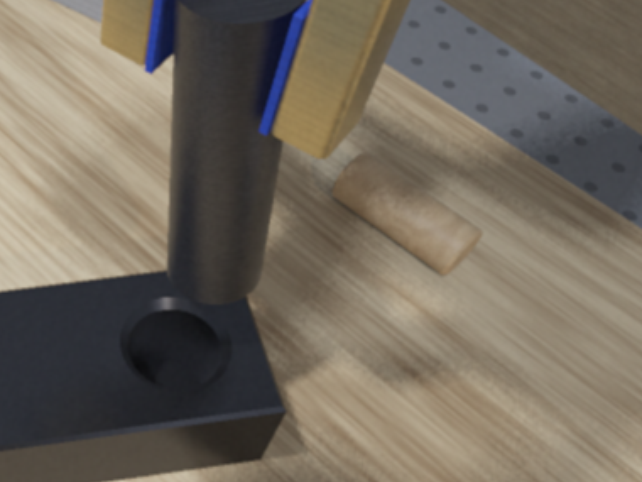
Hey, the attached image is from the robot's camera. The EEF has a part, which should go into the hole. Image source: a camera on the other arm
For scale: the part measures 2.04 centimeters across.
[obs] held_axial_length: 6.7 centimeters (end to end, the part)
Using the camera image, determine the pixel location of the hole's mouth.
[175, 343]
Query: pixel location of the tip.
[213, 267]
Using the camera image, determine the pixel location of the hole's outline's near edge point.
[164, 382]
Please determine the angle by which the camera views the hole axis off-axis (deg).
33 degrees
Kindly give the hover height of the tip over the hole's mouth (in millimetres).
19.7 mm
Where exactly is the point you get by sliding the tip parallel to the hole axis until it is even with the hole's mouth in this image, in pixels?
[199, 317]
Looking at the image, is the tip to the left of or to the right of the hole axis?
right
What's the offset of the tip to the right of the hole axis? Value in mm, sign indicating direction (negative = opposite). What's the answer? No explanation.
3.6
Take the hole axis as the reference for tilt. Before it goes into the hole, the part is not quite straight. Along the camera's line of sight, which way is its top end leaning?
Away from the camera
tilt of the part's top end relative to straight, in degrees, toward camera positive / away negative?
-3°
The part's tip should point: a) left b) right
a
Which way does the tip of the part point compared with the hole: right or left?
Right
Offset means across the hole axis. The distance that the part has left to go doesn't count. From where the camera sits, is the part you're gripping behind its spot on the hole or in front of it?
Behind
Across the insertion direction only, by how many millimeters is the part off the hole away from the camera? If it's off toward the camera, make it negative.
+8.8 mm
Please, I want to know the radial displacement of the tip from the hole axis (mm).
9.5 mm
